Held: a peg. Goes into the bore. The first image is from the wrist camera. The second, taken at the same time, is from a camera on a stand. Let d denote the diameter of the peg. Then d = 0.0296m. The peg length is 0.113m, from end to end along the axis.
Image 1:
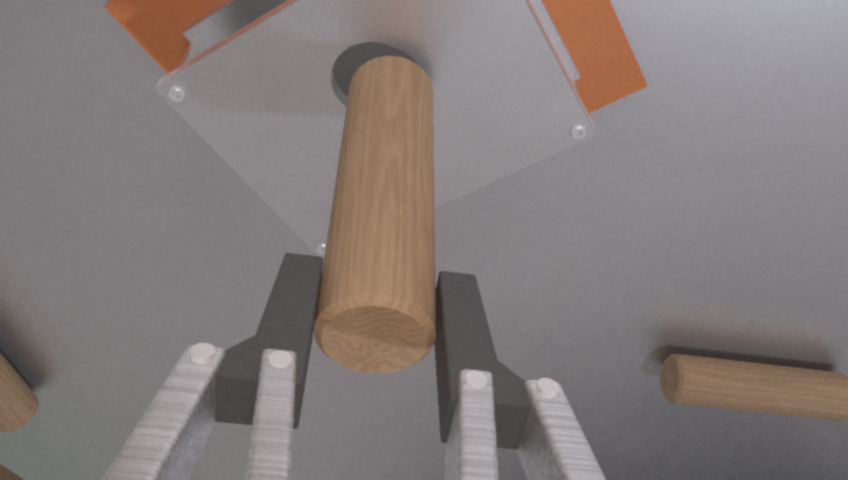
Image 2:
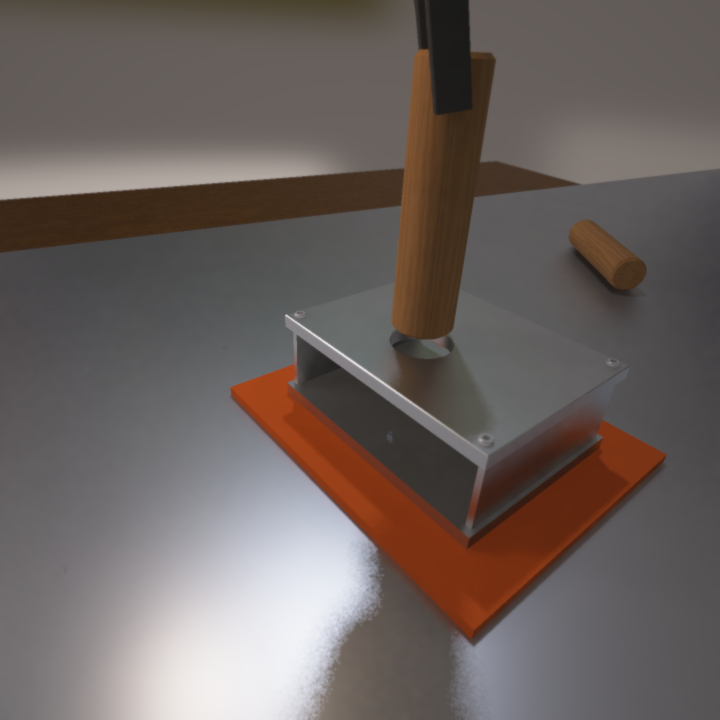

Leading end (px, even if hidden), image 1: [391, 90]
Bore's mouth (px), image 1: [373, 80]
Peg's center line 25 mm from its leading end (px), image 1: [388, 131]
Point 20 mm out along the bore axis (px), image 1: [369, 111]
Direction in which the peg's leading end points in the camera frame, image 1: [0.00, -0.68, 0.73]
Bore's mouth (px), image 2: [421, 342]
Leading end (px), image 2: [421, 326]
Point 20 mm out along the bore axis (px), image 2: [426, 303]
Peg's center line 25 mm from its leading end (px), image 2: [427, 277]
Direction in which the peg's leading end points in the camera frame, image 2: [-0.04, 0.86, 0.52]
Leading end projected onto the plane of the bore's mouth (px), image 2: [420, 335]
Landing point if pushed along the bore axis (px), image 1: [392, 83]
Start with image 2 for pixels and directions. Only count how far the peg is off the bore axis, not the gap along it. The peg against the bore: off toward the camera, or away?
away
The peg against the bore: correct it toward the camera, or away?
toward the camera
